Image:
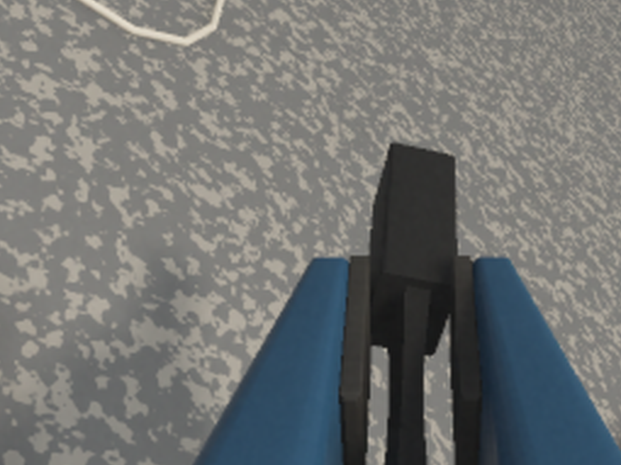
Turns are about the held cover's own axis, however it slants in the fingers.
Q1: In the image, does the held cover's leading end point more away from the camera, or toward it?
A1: Away

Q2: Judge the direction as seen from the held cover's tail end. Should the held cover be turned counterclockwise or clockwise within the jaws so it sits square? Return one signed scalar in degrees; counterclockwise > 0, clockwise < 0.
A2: 13.7

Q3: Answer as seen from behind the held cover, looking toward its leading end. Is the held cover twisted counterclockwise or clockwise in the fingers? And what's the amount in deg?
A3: 13.7° clockwise
